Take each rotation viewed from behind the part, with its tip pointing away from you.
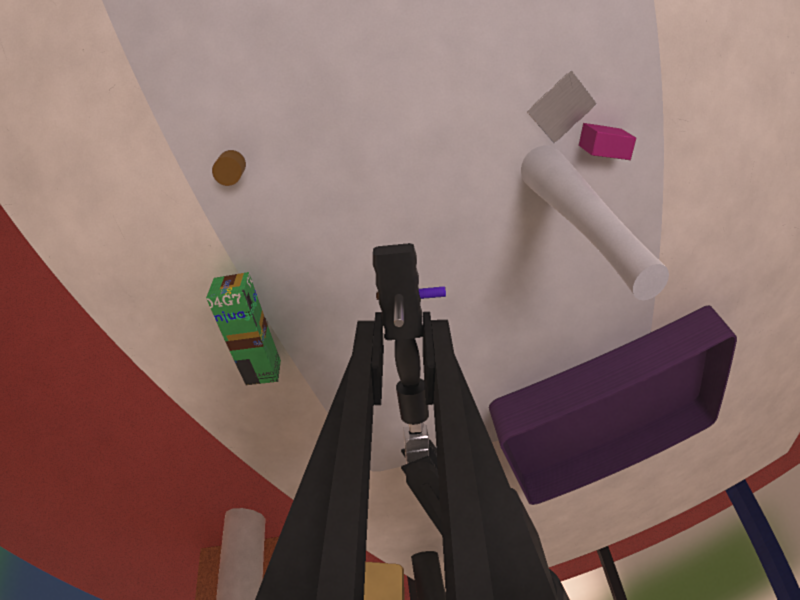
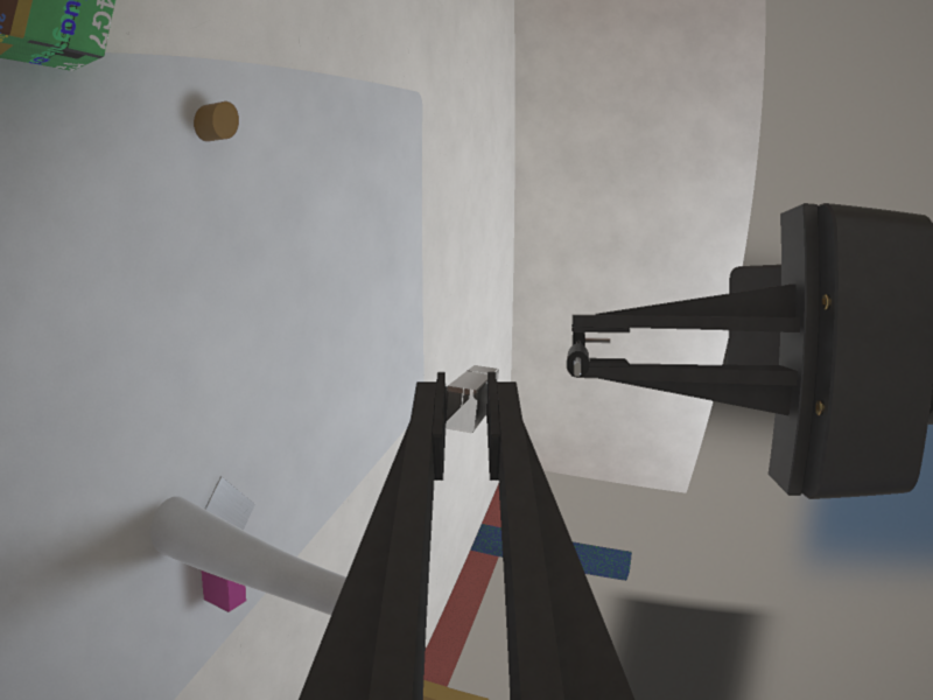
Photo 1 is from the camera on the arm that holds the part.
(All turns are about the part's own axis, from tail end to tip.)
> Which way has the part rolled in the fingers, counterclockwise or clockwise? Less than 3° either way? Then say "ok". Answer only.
ok

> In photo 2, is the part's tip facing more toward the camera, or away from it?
Toward
